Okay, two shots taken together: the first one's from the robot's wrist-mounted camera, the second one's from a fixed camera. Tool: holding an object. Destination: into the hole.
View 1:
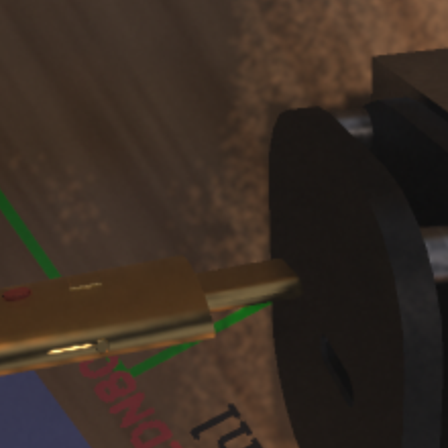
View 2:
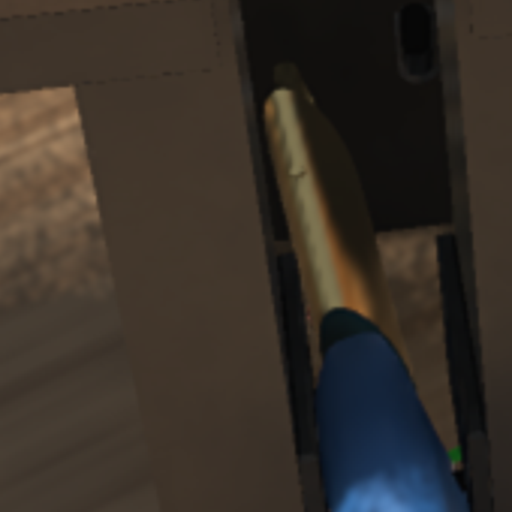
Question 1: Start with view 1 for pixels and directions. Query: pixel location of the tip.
(291, 276)

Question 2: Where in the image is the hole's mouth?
(336, 369)

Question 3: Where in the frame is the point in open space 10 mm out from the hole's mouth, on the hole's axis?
(240, 379)

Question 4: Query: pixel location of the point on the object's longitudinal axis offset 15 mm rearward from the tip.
(144, 302)

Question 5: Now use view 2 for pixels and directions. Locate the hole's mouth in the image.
(417, 43)

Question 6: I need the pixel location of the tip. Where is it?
(296, 92)

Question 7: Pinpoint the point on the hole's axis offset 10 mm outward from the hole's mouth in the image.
(428, 116)

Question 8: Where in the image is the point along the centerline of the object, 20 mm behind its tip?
(336, 245)

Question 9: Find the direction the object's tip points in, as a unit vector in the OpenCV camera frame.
[-0.29, -0.68, 0.68]

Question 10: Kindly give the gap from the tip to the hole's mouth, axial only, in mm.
4.4

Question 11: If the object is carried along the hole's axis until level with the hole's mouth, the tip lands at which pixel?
(292, 60)

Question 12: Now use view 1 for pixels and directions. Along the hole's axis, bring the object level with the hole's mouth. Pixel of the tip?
(335, 272)

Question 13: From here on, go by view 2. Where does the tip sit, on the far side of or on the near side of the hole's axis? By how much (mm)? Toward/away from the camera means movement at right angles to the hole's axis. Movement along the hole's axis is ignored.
0.1 mm to the far side

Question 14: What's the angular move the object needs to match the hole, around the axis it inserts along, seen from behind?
14 degrees clockwise

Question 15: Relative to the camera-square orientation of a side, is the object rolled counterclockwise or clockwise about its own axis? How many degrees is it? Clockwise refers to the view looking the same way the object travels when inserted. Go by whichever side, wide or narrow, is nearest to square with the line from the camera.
9° counterclockwise

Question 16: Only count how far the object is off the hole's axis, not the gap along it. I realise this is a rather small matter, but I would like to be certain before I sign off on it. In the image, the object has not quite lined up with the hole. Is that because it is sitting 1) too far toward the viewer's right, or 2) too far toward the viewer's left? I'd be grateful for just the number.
2

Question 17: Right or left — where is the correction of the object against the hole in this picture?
Right

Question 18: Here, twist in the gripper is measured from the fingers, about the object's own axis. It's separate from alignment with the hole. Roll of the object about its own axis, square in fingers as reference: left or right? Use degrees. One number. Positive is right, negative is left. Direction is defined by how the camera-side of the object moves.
-14

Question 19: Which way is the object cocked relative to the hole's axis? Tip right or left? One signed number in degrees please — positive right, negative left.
-5

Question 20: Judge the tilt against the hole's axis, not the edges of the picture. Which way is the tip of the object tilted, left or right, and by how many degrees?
Left, 5 degrees
